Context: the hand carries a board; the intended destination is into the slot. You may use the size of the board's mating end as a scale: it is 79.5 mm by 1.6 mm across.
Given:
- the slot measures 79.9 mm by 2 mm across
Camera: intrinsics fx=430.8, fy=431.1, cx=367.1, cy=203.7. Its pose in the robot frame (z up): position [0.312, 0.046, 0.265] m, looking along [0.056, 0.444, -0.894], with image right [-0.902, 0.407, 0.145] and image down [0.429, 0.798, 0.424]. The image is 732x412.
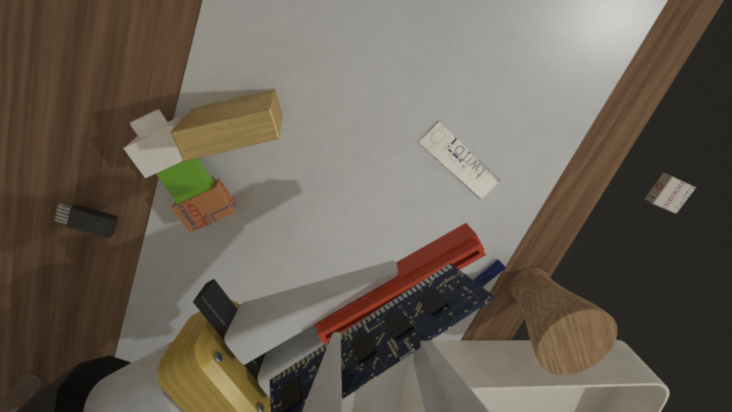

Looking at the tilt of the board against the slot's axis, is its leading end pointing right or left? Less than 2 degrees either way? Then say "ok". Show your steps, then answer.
Leading end at (363, 321)
30 mm back along its center line: (385, 364)
If it were straight, that would be at (369, 373)
The difference has a component of 17.5 px right
At about 3.25 px/mm, that's 17.5 / 3.25 = 5.4 mm
Its back end leans asin(5.4 / 30) = 10° that way, so its leading end points left
Answer: left

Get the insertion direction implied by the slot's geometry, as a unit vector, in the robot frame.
[0.00, 0.17, -0.98]

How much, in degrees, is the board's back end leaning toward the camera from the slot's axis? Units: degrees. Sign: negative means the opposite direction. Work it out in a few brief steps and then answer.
If it were straight, the board would be seen about 32° from end-on
It's seen about 29° from end-on
Its back end leans 32 - 29 = 3° toward the camera, so its leading end points away from the camera
Answer: 3

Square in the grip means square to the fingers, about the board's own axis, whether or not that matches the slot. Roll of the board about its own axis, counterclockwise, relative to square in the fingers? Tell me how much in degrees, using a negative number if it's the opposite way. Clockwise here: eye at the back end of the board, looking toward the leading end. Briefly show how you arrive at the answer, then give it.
Across its leading end, its midline runs from (274, 378) to (447, 266)
Square in the fingers, that would run from (258, 332) to (456, 311)
So it's rolled about 30° counterclockwise
Answer: 30

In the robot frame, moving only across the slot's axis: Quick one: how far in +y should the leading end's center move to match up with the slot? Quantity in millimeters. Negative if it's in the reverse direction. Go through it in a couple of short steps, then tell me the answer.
Move right ≈ 17.2 mm, along [-0.97, 0.24, 0.04]
Move away from the camera ≈ 10.4 mm, along [0.24, 0.96, 0.17]
y: 17.2 × 0.24 + 10.4 × 0.96 = 14.1 mm
Answer: 14.1

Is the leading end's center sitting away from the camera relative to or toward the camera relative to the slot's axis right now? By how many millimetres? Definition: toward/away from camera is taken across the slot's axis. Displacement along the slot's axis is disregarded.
toward, 10.4 mm

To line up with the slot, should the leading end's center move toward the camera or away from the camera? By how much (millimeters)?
away, 10.4 mm

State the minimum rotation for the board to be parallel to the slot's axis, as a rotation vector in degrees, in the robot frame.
[0, 11, 2]

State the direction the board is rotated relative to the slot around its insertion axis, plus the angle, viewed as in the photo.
clockwise, 2°

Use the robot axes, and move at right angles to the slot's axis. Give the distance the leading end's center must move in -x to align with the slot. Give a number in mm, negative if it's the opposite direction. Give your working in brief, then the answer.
Move right ≈ 17.2 mm, along [-0.97, 0.24, 0.04]
Move away from the camera ≈ 10.4 mm, along [0.24, 0.96, 0.17]
x: 17.2 × -0.97 + 10.4 × 0.24 = -14.2 mm
Answer: 14.2

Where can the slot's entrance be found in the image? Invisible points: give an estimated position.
(400, 295)

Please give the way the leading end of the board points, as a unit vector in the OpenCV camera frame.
[-0.24, -0.19, 0.95]

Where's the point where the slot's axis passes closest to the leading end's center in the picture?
(412, 335)

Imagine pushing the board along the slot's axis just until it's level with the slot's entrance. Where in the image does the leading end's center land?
(358, 283)
